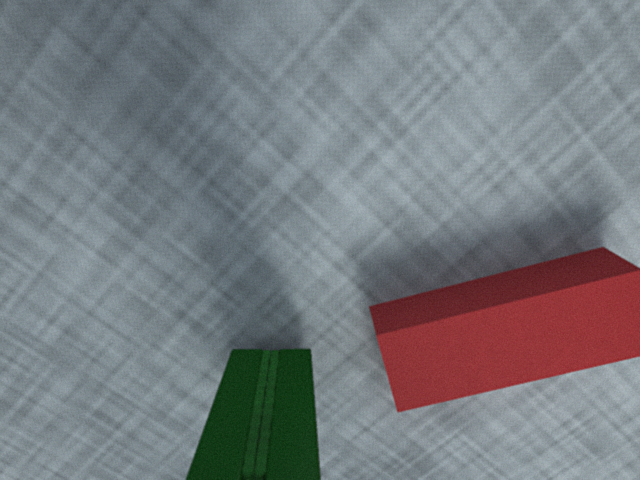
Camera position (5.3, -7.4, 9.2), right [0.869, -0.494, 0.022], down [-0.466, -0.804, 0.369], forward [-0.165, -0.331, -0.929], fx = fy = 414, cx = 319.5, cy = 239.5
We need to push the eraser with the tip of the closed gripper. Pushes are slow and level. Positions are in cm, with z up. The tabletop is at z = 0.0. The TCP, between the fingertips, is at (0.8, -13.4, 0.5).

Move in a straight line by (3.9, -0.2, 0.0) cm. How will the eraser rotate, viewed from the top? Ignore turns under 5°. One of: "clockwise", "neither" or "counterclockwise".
clockwise

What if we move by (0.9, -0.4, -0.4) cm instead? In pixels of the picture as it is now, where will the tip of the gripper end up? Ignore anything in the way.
(311, 368)
